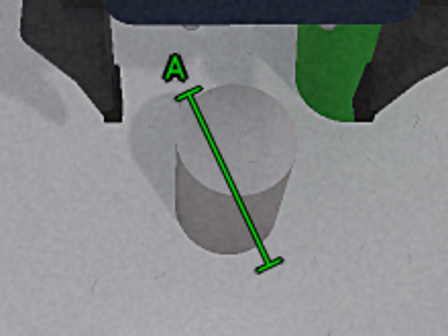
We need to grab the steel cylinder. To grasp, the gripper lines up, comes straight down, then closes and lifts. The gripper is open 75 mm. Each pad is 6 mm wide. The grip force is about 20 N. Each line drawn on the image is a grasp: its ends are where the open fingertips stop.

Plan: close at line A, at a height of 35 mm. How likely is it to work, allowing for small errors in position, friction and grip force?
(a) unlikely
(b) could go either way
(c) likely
c
